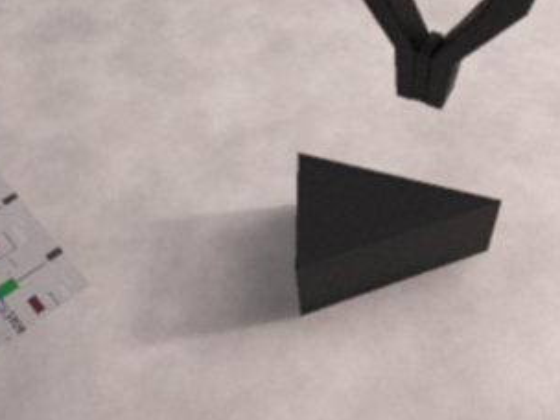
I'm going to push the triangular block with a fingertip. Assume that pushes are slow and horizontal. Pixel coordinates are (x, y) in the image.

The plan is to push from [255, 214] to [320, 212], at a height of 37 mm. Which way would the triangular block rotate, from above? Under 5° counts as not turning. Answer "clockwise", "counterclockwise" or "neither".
neither
